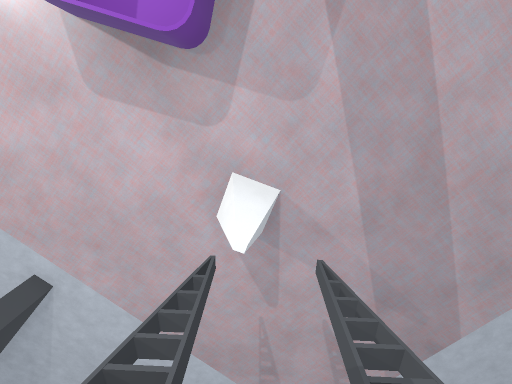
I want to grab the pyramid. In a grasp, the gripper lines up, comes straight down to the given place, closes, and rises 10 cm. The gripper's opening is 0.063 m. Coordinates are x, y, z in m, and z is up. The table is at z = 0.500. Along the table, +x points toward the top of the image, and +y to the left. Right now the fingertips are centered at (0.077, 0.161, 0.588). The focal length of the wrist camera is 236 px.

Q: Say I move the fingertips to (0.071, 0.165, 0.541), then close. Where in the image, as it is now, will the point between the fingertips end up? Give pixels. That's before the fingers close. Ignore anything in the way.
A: (259, 235)

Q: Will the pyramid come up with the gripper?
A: Yes.

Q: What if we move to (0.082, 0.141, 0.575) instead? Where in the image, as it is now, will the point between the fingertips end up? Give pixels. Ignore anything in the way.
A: (295, 246)

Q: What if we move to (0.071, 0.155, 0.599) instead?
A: (274, 284)
